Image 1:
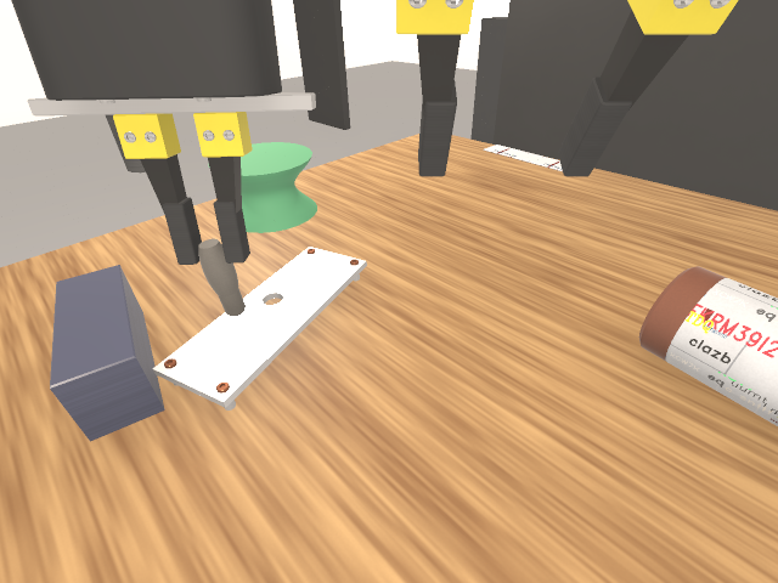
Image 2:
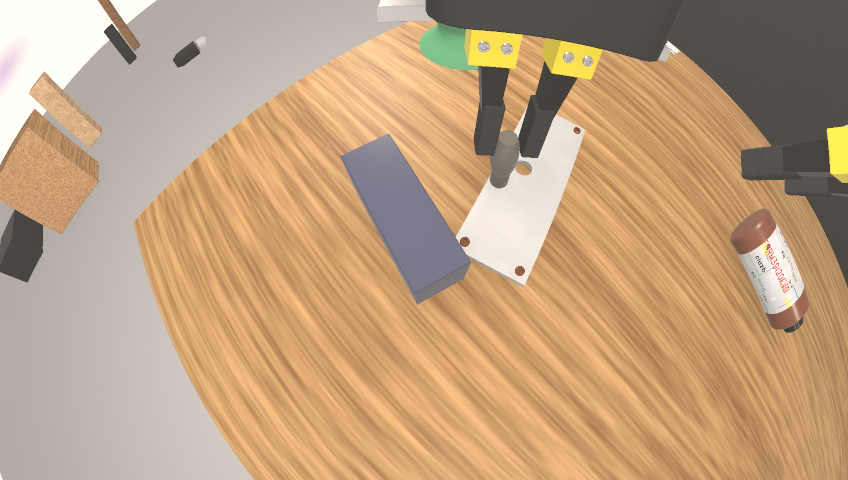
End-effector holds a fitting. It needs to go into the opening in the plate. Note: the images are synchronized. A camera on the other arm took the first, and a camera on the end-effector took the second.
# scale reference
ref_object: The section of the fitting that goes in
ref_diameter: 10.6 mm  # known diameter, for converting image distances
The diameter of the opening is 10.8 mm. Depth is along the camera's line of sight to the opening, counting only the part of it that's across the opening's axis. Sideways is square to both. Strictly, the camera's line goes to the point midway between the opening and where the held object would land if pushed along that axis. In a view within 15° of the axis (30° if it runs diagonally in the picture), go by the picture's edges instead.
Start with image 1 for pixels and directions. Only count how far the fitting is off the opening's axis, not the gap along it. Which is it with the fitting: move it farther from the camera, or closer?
Move it farther from the camera, 4.1 mm.
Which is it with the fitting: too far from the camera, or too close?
Too close to the camera, 4.1 mm.
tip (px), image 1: (236, 311)
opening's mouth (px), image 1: (272, 298)
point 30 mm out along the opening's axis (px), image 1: (261, 251)
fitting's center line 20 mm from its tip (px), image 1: (223, 280)
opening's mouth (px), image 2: (523, 167)
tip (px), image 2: (498, 181)
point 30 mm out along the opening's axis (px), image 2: (537, 137)
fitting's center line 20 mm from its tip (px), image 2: (502, 162)
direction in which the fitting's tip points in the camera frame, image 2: [0.09, 0.33, 0.94]
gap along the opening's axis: 1.1 mm
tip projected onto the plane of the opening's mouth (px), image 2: (498, 182)
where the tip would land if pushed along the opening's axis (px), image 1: (236, 312)
